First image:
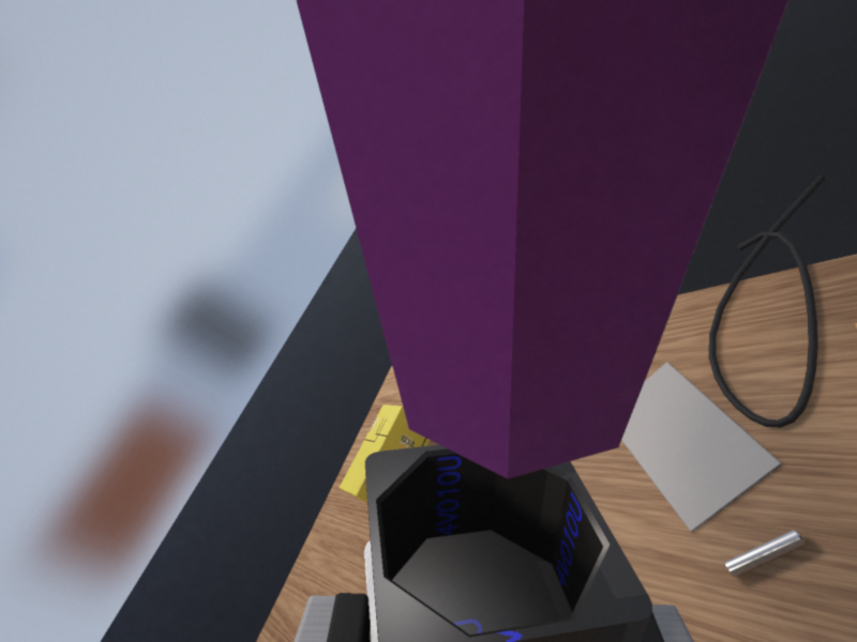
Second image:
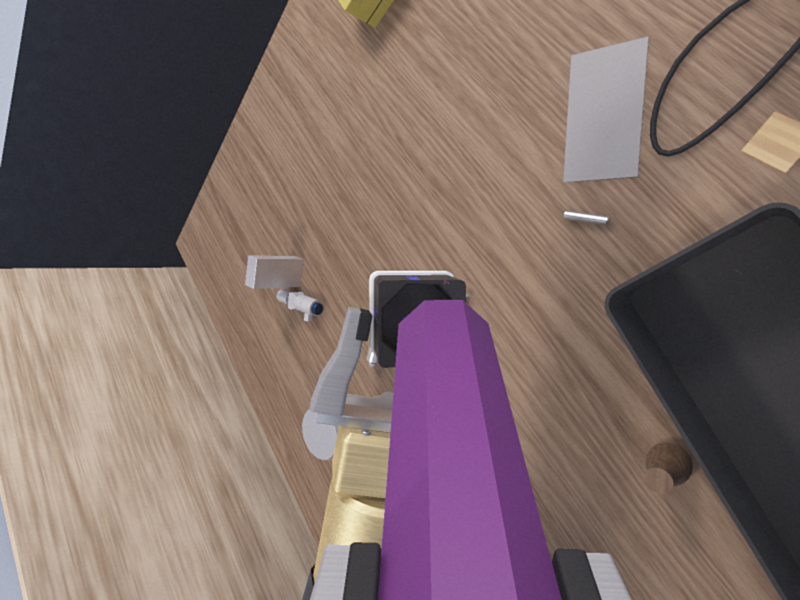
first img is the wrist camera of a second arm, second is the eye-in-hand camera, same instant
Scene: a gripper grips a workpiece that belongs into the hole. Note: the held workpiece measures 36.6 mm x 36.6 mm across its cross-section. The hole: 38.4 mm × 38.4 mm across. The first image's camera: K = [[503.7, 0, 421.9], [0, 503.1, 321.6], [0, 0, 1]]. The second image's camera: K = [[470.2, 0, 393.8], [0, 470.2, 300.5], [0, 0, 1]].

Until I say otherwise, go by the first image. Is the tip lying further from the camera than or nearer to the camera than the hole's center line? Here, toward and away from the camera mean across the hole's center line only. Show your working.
The first image: tip at (513,361), hole at (487,520)
The second image: tip at (443,337), hole at (422,324)
Let g be the gap along the axis, d the offset away from the first image's camera, and s the offset to the right in the first image
s ≈ 1.8 mm
In the first image it looks 23.6 mm out along the axis: 0.65 g + 0.76 d - 0.01 s = 23.6
In the second image it looks 2.2 mm across the axis (right is positive): 0.9 d + 0.43 s = 2.2
Solving: g = 34.5 mm, d = 1.6 mm
Final answer: further

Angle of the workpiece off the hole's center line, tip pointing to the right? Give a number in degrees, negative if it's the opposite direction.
2

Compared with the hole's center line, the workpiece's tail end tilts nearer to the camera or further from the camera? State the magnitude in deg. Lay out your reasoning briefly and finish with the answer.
If it were straight, the workpiece would be seen about 58° from end-on
It's seen about 37° from end-on
Its tail end leans 58 - 37 = 21° nearer to the camera, so its tip points further from the camera
Final answer: nearer, 21°
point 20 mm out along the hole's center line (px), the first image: (494,438)
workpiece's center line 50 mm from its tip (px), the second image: (450,418)
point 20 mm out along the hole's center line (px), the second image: (430,332)
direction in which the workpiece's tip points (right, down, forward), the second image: [0.05, -0.46, 0.89]
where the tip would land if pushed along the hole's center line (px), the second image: (426,322)
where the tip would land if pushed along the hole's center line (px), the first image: (497,515)

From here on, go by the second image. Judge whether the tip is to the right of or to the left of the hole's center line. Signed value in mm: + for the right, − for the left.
2.3

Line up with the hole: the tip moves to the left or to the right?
left

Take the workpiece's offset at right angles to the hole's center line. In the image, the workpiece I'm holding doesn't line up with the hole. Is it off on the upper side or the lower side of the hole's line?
upper

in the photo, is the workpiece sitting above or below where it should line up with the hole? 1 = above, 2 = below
1
